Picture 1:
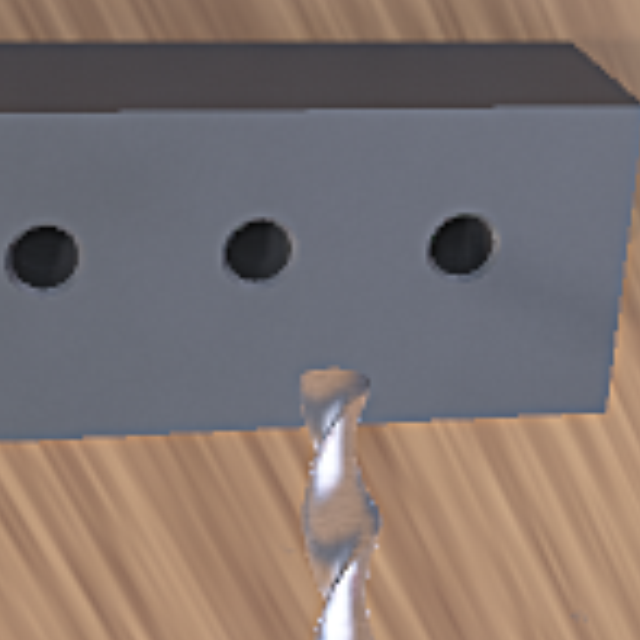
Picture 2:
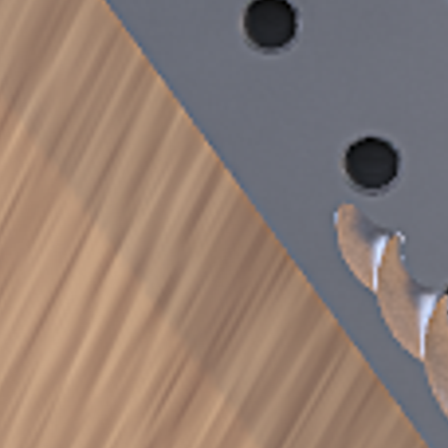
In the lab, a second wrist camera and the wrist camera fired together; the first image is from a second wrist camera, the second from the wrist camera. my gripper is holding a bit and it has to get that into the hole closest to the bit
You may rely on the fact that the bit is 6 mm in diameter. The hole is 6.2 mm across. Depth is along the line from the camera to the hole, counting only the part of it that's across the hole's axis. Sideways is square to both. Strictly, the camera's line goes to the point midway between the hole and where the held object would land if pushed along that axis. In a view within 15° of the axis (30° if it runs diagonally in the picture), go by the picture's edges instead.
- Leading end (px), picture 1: (334, 381)
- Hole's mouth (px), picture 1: (260, 254)
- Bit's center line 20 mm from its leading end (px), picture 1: (345, 569)
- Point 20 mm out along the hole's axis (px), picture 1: (309, 353)
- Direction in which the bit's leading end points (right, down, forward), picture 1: [-0.02, -0.52, 0.86]
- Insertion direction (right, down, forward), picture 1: [-0.22, -0.29, 0.93]
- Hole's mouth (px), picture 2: (371, 165)
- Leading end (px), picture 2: (357, 225)
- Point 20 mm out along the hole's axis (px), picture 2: (360, 229)
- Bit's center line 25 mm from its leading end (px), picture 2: (430, 328)
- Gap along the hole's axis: 23 mm
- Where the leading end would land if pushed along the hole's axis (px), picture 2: (371, 151)
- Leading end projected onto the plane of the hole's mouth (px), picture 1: (273, 262)

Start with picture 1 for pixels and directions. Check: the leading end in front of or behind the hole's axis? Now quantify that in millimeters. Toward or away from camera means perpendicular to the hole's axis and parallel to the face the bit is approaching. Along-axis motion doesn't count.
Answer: Behind, 1 mm

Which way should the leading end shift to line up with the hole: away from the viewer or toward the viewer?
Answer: Toward

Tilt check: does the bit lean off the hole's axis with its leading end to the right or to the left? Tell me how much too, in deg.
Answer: Right, 15.9 degrees

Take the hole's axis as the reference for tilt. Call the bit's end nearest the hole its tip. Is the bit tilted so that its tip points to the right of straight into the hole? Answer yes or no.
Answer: yes

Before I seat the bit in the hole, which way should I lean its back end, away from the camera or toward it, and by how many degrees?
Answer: Toward the camera, by 8.7 degrees.

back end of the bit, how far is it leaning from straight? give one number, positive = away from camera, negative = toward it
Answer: +8.7°

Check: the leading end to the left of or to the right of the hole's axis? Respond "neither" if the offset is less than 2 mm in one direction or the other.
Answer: neither

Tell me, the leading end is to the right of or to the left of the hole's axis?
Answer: Right
